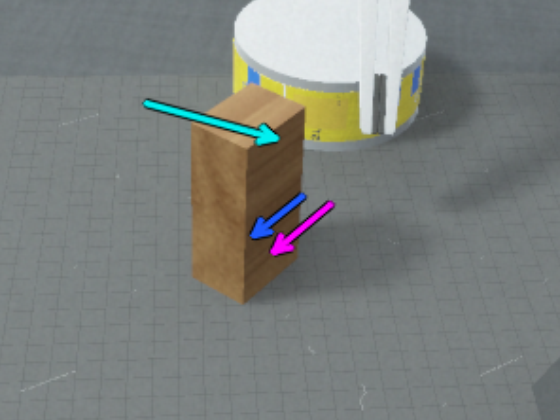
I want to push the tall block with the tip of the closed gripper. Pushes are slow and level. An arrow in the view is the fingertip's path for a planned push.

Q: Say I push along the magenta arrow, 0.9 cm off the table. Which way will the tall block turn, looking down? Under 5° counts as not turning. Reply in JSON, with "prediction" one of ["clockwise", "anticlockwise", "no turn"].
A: {"prediction": "clockwise"}
